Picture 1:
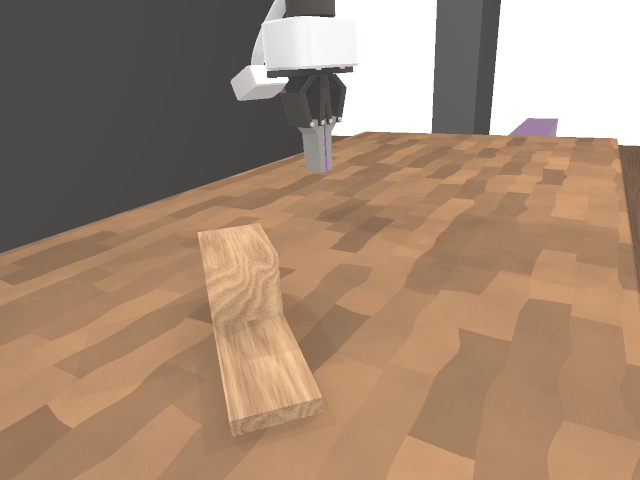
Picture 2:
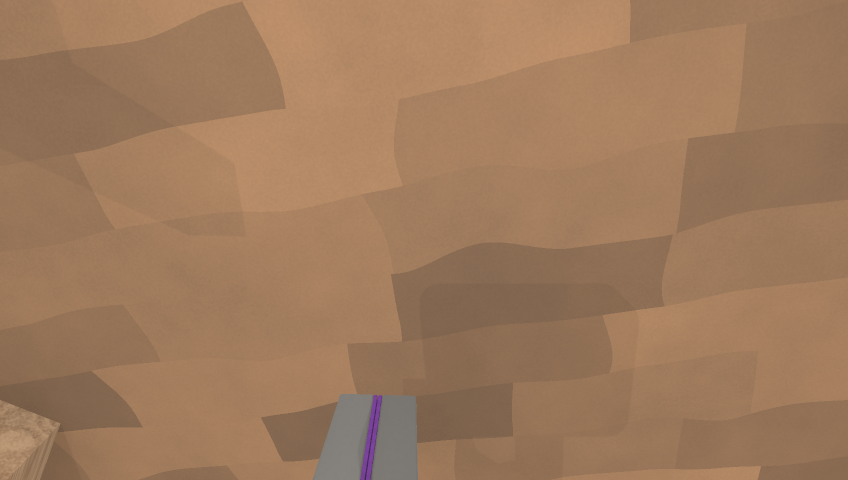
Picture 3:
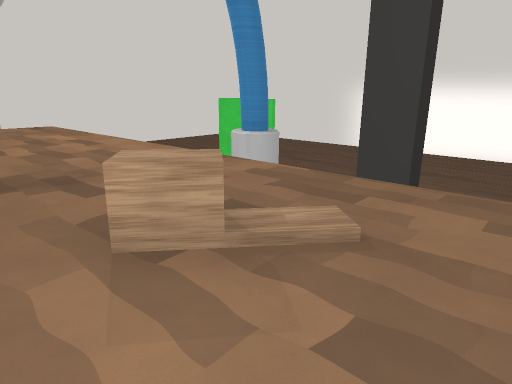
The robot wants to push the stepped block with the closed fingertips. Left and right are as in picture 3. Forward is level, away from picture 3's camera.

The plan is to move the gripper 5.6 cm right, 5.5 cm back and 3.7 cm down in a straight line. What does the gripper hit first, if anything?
Nothing
